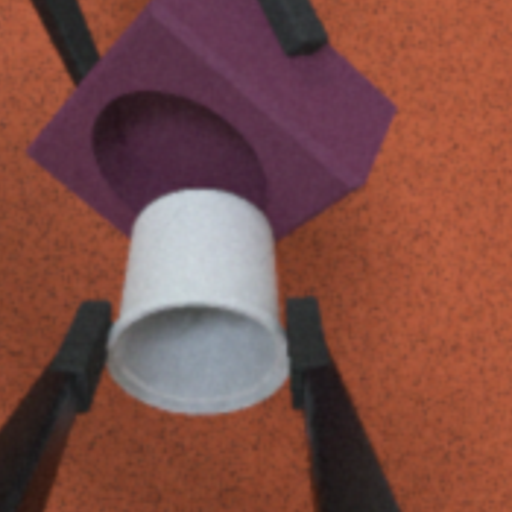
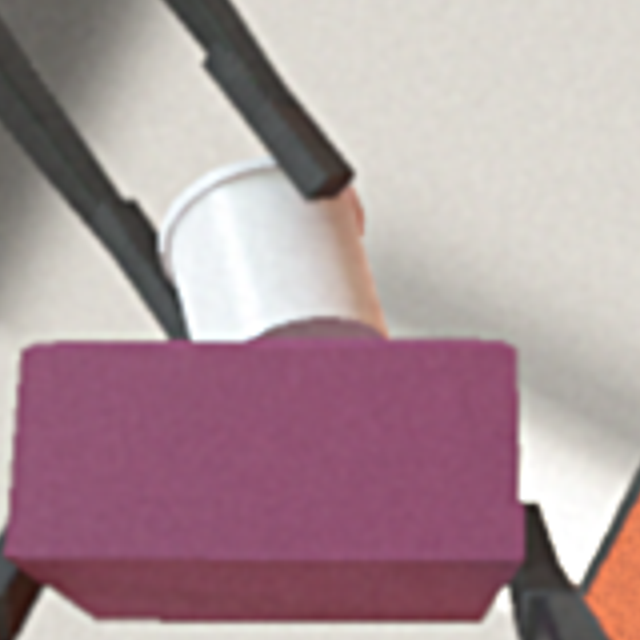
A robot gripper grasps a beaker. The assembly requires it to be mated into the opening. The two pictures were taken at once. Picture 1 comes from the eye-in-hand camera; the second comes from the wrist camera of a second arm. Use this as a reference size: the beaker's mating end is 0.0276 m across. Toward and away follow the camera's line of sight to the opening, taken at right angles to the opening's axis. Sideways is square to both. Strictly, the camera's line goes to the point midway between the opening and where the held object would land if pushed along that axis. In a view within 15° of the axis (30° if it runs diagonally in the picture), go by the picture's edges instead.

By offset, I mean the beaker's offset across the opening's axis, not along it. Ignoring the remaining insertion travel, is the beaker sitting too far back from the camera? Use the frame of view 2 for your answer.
Yes.
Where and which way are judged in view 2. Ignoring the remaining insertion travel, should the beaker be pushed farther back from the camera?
No.
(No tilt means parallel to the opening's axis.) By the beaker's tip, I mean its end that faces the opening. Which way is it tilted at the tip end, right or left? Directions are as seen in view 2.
right
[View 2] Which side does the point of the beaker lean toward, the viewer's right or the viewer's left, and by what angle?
The viewer's right, 13°
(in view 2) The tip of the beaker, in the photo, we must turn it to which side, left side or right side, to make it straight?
left
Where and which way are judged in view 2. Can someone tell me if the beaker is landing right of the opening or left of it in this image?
It's landing right of it.
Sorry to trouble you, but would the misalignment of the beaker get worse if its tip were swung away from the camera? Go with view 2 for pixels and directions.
No
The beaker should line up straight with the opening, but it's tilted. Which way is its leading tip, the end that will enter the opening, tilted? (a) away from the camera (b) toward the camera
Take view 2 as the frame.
b
